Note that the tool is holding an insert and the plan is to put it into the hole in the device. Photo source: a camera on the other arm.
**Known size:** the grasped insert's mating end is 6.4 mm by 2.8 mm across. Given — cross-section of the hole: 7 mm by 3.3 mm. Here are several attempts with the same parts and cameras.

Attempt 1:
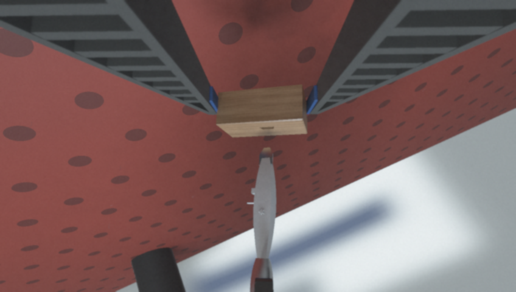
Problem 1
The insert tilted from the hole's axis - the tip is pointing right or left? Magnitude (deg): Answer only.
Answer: Right, 1 degree
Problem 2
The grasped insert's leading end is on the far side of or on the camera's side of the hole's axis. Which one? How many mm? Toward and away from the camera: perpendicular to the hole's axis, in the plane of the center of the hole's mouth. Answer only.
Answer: Far side, 2 mm

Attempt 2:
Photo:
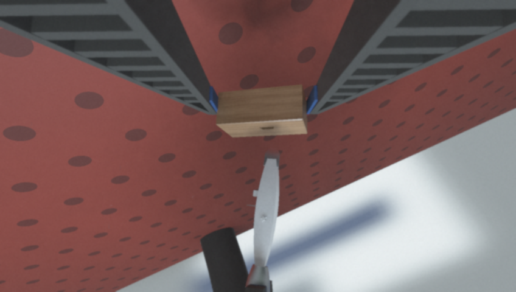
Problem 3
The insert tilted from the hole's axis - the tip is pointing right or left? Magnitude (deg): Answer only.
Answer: Right, 6 degrees
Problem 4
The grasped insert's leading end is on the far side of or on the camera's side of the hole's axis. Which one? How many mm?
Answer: Camera's side, 9 mm
